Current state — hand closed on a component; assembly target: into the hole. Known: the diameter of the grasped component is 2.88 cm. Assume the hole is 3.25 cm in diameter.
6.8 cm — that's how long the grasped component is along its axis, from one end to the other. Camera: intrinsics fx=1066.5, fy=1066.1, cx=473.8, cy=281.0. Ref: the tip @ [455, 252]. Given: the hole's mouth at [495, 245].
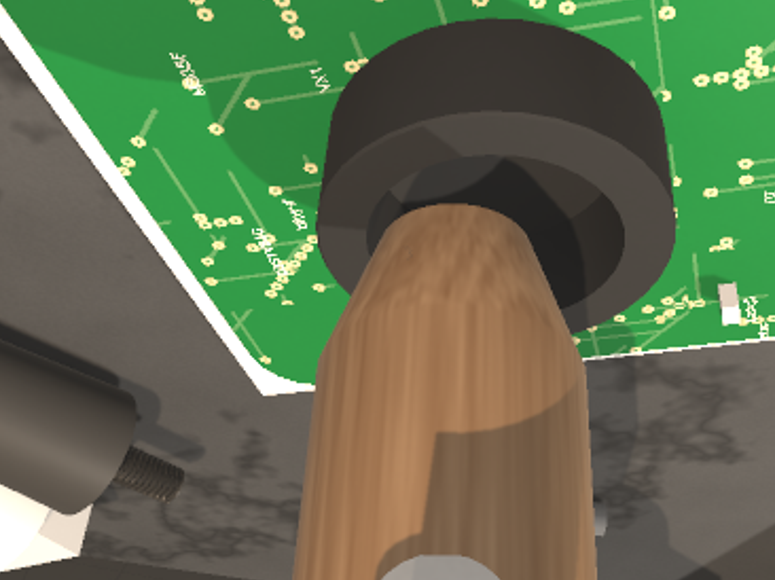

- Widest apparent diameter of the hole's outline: 258 px
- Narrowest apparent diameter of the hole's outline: 165 px
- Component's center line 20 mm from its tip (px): [450, 403]
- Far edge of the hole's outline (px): [491, 320]
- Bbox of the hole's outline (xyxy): [366, 155, 624, 320]
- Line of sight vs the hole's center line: 50°
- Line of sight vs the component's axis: 53°
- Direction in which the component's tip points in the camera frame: [0.01, -0.81, 0.58]
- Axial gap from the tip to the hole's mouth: 7.3 mm
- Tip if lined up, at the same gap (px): [494, 291]
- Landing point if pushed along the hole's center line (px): [457, 205]

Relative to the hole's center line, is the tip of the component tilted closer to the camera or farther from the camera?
Closer

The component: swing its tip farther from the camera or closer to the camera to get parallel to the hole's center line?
Farther

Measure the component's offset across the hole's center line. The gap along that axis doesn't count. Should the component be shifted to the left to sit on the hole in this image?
No

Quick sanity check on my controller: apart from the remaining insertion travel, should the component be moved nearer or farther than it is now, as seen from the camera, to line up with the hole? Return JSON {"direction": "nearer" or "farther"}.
{"direction": "farther"}
